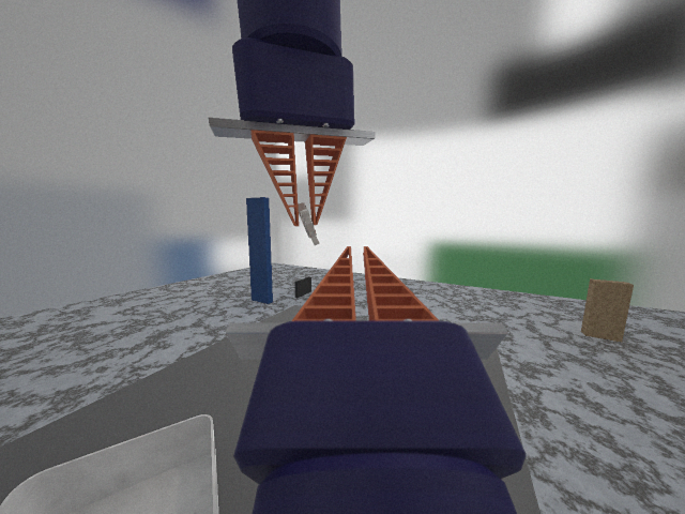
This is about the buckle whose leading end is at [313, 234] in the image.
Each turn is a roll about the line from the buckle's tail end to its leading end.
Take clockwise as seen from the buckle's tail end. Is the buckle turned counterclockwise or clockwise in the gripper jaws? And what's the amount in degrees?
20 degrees clockwise

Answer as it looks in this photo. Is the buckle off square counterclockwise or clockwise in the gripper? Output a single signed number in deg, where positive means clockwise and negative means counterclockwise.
-20

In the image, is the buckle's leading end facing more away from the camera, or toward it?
Toward
